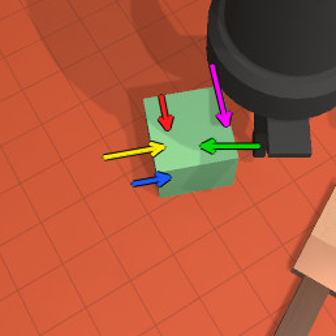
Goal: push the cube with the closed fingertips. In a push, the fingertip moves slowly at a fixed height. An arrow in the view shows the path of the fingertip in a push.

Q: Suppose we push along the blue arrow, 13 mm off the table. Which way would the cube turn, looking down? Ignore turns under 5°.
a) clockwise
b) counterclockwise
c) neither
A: b
